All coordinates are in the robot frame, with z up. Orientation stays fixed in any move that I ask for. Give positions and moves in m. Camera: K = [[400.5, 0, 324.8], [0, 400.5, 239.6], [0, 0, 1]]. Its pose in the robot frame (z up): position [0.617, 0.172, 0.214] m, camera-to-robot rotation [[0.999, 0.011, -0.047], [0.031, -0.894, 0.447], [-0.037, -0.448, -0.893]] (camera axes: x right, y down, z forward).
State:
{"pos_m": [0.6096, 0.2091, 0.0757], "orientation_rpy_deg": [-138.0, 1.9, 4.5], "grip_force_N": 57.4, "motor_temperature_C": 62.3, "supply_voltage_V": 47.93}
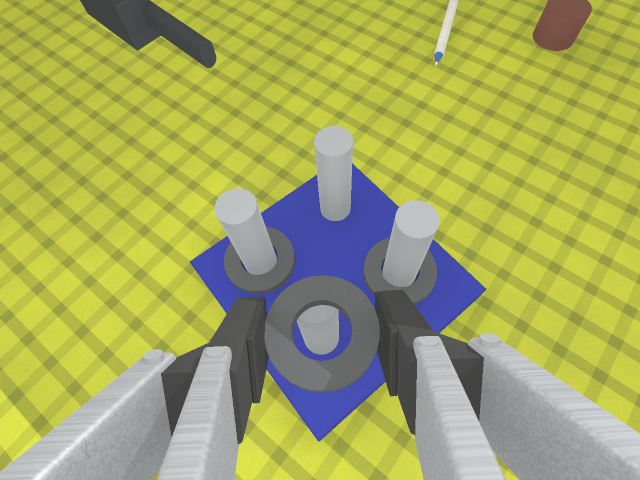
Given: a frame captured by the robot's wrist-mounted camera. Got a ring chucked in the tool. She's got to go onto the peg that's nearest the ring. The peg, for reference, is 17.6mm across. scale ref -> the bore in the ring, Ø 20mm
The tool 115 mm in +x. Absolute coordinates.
[0.7246, 0.2091, 0.0757]
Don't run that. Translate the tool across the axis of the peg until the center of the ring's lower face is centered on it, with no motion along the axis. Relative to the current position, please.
[-0.0038, 0.0139, 0.0000]
